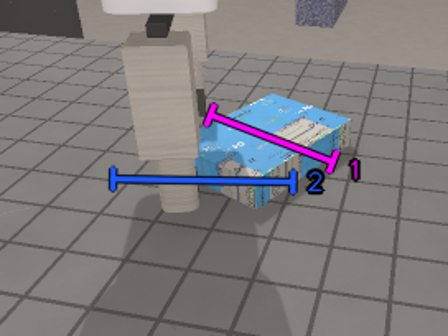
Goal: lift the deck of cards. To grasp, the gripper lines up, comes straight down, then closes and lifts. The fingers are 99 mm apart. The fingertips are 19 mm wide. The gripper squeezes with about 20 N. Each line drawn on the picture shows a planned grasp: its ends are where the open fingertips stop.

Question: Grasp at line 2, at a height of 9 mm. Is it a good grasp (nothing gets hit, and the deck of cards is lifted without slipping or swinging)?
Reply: No.
